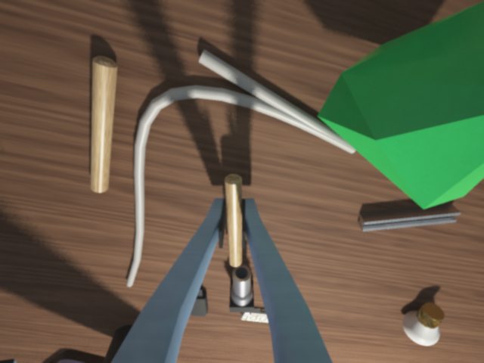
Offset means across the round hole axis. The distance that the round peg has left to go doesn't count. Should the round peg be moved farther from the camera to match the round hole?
No
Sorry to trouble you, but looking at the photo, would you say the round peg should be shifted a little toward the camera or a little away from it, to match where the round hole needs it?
toward
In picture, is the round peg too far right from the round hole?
No
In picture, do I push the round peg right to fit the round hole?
Yes
